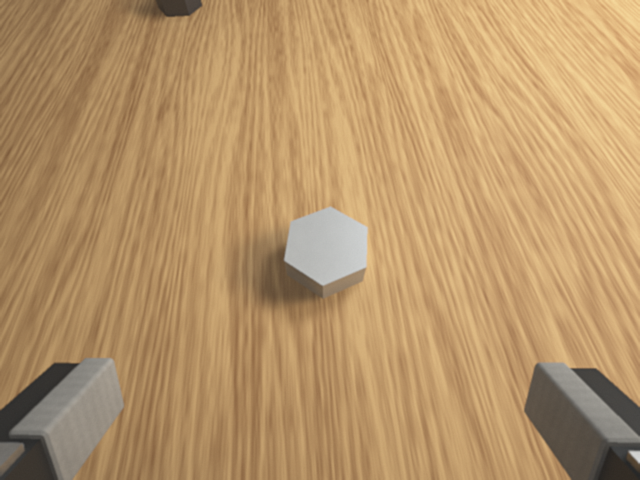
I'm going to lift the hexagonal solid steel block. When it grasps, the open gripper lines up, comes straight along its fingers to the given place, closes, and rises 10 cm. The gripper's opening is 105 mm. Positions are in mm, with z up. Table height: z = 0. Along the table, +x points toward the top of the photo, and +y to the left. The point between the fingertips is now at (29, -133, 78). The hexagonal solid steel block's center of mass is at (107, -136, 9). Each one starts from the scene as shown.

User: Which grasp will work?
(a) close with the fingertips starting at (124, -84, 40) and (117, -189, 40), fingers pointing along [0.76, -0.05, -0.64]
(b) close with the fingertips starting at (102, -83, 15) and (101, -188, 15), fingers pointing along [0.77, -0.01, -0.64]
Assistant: (b)

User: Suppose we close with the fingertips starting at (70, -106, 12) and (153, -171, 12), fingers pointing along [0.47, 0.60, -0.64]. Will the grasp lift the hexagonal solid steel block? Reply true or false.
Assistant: true

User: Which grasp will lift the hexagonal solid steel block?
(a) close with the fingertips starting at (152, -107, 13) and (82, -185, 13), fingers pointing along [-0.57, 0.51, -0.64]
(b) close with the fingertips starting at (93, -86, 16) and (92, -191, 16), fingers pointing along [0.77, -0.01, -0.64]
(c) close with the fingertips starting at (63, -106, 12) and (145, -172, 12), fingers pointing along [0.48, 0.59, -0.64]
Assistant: (c)

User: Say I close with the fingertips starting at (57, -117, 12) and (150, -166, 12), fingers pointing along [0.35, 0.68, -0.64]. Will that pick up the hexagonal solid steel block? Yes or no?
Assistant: Yes

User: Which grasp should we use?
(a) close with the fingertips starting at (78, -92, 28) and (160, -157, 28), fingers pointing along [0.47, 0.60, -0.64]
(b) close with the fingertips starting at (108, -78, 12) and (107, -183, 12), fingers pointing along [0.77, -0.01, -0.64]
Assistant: (b)

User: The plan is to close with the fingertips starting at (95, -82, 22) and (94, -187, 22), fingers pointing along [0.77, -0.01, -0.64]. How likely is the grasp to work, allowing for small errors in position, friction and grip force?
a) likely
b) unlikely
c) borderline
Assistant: b

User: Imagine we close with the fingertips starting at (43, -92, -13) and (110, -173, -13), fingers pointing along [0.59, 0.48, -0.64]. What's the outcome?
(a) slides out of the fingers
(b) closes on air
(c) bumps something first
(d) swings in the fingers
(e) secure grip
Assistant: c
